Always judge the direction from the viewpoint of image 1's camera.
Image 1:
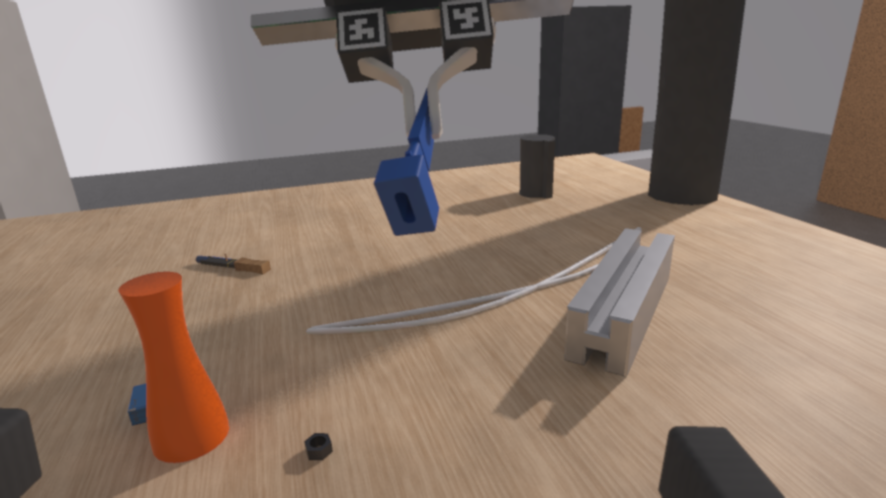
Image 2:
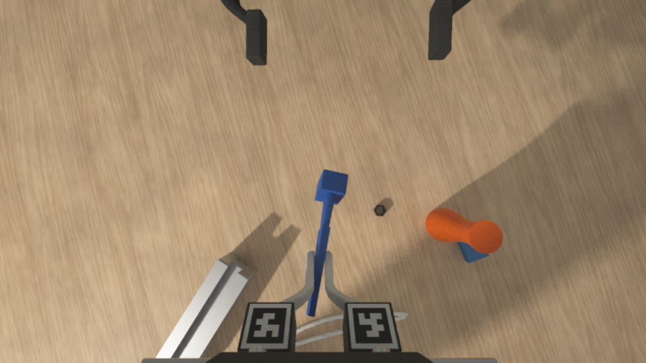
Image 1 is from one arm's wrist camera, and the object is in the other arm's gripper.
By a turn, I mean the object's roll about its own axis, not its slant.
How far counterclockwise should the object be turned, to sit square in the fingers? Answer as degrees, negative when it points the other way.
-9

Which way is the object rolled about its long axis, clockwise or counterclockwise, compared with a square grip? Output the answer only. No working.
counterclockwise
